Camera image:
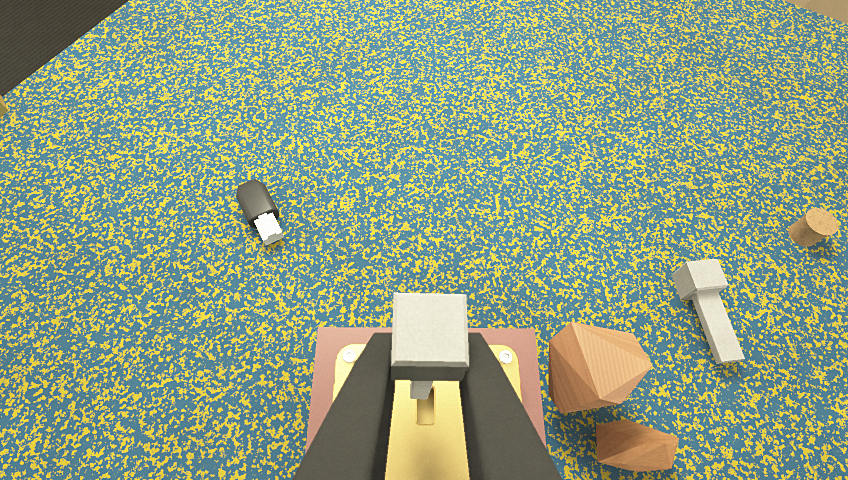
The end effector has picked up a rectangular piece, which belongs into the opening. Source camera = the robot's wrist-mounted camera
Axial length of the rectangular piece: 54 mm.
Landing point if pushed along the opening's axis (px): (418,397)

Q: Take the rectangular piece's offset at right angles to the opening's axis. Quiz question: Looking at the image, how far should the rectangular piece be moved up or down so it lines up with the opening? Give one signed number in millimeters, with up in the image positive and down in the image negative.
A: -2.7 mm

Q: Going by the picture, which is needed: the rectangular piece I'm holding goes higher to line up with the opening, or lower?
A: lower

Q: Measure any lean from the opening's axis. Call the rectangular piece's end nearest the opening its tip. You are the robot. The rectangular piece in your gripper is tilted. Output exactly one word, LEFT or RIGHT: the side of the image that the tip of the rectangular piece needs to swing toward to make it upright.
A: RIGHT

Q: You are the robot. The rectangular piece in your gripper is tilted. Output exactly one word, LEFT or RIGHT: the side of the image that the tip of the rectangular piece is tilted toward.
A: LEFT
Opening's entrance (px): (425,404)
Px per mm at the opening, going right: 2.6
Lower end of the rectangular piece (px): (419,379)
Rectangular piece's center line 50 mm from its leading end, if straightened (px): (420,336)

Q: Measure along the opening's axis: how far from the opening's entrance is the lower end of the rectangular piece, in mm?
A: Hard to tell from nearly end-on: probably 25 to 47 mm. A side view would help.

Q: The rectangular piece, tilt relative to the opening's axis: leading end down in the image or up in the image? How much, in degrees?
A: Down, 1°

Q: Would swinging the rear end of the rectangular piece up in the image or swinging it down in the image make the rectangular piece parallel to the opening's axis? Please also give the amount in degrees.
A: Down, 1°
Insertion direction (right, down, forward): [-0.02, 0.45, 0.89]
